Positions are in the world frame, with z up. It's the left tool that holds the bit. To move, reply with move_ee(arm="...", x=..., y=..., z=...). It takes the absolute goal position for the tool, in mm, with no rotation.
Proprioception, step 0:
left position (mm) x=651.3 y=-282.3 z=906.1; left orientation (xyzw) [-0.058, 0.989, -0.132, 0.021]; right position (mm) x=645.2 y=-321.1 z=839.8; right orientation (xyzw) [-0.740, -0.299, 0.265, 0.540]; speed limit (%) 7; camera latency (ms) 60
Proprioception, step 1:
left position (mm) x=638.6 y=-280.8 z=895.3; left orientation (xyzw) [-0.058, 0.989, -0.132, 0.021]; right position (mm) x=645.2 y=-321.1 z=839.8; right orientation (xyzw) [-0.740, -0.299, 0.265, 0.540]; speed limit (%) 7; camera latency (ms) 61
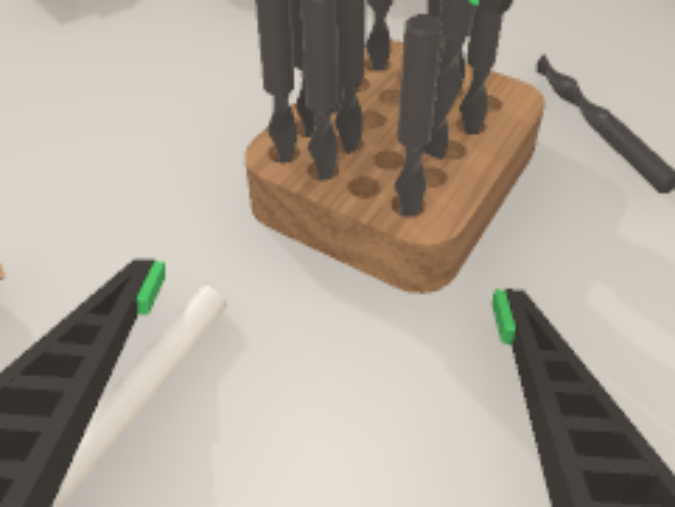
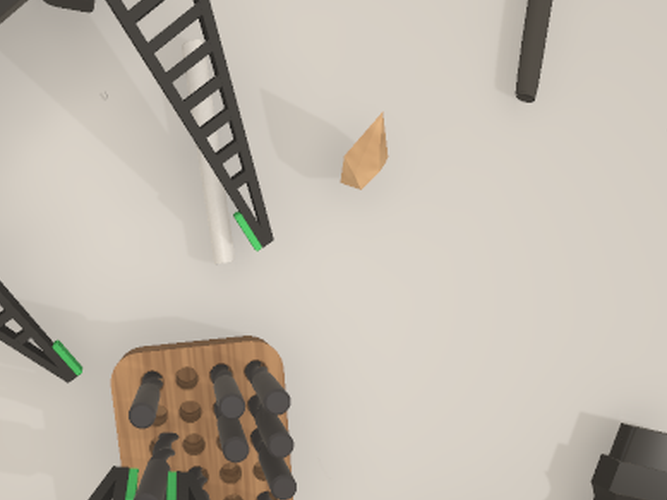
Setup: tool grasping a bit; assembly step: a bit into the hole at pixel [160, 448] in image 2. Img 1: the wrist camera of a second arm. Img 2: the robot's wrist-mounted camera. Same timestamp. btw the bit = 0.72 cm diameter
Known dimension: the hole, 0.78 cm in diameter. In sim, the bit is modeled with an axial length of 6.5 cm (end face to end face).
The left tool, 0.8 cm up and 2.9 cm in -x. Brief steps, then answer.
Now at x=638.6 y=-280.8 z=895.3
Move by x=-29.0 y=0.0 z=8.0
x: 638.6 - 29.0 = 609.6
y: -280.8 + 0.0 = -280.8
z: 895.3 + 8.0 = 903.3
=> move_ee(arm="left", x=609.6, y=-280.8, z=903.3)
